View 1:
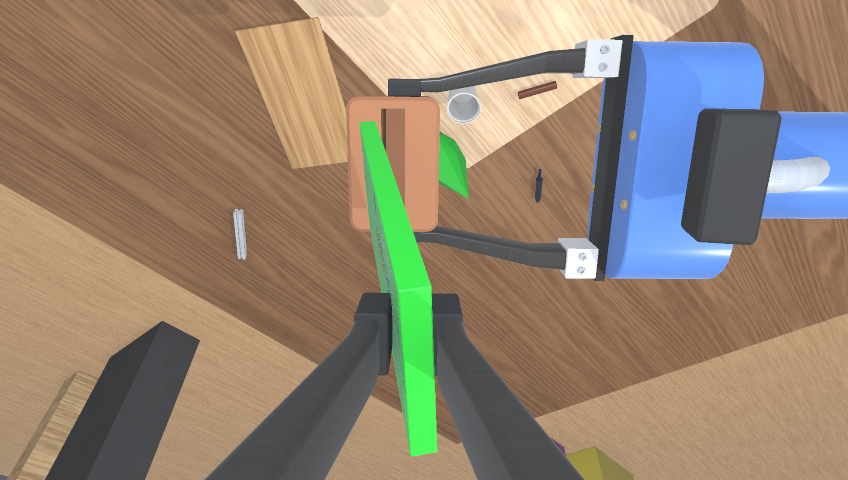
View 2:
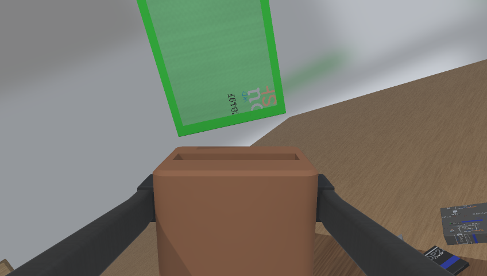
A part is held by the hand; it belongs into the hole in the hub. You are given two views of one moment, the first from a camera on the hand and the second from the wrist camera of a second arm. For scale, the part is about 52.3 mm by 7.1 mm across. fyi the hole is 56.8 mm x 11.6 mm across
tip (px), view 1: (372, 176)
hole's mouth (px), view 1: (393, 167)
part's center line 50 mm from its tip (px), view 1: (383, 222)
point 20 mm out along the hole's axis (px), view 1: (390, 173)
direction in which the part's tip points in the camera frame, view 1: [-0.17, -0.47, 0.87]
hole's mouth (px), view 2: (236, 156)
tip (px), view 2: (232, 123)
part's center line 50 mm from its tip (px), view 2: (206, 13)
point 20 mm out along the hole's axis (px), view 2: (236, 113)
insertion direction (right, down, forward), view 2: [0.00, 0.98, 0.20]
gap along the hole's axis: 14.3 mm
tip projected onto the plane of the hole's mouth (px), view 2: (232, 151)
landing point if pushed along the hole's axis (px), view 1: (375, 171)
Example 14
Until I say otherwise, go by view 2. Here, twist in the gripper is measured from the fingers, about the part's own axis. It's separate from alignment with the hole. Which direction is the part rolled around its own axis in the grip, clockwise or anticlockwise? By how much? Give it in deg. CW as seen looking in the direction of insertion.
anticlockwise, 3°
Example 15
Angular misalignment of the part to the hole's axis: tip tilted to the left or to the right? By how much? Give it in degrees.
right, 12°
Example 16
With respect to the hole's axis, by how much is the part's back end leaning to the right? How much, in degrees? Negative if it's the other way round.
-12
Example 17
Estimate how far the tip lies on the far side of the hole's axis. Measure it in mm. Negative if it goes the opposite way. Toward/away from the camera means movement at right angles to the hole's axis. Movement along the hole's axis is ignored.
9.2
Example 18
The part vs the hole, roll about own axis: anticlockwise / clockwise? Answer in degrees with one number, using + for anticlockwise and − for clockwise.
4
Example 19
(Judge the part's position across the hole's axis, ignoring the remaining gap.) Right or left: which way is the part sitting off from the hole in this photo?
left
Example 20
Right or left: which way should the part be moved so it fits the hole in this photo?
right
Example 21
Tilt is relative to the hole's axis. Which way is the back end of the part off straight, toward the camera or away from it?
Toward the camera, by 10°.
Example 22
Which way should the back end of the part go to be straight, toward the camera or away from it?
Away from the camera, by 10°.
